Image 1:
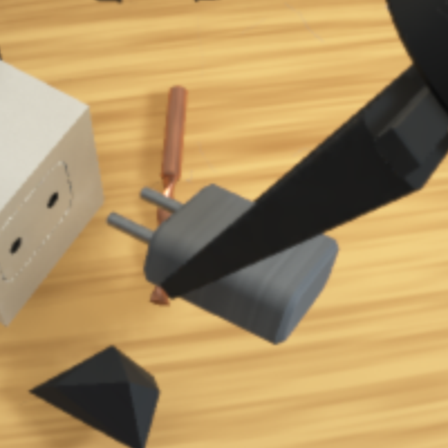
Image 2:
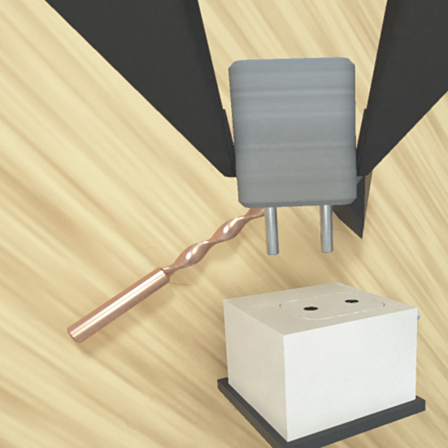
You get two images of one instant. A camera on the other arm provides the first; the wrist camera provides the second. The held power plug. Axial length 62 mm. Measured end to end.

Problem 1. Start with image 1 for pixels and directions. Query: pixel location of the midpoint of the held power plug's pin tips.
(126,204)

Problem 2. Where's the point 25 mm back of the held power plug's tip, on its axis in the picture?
(199,239)

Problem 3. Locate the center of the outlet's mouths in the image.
(34,222)

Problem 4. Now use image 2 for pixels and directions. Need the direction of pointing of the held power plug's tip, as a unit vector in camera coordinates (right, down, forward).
[0.03, 0.96, 0.27]

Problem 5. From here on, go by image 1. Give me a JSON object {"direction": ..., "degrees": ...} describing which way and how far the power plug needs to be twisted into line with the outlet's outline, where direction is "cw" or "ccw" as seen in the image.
{"direction": "ccw", "degrees": 28}

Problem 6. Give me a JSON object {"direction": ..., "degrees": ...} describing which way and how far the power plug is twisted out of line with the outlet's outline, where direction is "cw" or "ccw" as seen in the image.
{"direction": "cw", "degrees": 28}

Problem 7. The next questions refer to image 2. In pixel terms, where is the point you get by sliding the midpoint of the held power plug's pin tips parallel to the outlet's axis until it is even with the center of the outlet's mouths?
(302,316)

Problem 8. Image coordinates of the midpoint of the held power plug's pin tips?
(300,253)

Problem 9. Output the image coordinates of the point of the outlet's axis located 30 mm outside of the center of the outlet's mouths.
(330,228)

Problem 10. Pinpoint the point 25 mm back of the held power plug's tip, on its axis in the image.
(296,180)

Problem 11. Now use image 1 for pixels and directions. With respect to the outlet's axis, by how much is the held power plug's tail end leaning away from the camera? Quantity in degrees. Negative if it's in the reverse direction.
-1

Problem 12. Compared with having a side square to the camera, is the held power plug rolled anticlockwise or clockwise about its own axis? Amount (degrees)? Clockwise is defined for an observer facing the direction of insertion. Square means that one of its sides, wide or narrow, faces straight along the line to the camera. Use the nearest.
36 deg anticlockwise

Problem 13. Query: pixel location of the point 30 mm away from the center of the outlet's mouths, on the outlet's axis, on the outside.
(115,269)

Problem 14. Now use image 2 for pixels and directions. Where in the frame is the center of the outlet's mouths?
(331,304)

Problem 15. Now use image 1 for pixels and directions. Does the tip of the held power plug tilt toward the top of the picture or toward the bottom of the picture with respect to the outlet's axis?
Down

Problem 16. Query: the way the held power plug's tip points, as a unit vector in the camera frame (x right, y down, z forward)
[-0.87, -0.40, 0.29]

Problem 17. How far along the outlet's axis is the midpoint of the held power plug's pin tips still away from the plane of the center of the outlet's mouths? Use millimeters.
23.0 mm

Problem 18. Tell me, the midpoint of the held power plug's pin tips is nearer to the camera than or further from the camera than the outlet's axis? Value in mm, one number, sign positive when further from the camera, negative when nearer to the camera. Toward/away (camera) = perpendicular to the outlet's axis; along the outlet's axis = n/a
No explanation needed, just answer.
0.3

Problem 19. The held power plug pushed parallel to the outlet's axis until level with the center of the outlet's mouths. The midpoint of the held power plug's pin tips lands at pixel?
(64,170)

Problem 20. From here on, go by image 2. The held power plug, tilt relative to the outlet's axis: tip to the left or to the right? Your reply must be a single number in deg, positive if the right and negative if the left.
1
